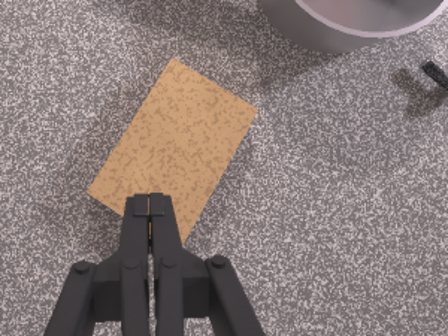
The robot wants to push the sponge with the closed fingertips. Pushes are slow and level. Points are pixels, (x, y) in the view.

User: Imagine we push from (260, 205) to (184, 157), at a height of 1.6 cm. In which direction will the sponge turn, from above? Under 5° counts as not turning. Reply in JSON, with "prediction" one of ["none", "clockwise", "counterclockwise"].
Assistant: {"prediction": "none"}
